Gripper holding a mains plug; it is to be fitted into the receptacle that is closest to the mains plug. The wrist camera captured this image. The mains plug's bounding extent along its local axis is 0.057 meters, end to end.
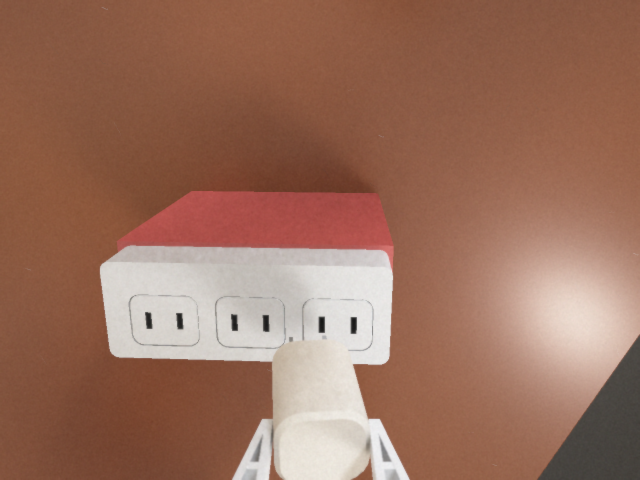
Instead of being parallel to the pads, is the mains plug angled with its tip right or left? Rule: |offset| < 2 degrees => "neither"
left
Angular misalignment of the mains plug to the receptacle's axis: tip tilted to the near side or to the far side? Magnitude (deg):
3 degrees to the near side
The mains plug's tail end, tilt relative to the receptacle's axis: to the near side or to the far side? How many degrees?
3 degrees to the far side
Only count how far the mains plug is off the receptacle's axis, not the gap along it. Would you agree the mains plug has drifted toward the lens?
No
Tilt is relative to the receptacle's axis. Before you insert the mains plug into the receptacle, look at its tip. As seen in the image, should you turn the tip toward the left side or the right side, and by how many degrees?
The right side, 9 degrees
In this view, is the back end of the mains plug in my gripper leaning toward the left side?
No
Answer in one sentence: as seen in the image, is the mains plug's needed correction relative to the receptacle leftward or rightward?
Its needed correction is rightward.
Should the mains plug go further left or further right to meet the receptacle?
right
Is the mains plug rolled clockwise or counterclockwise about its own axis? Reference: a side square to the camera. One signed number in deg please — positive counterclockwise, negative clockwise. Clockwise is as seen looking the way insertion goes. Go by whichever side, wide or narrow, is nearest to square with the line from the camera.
-7
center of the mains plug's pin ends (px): (307, 342)
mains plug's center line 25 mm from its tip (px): (313, 382)
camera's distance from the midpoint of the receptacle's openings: 20.5 cm
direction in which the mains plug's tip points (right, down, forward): [-0.10, -0.33, 0.94]
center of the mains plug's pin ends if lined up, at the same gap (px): (337, 335)
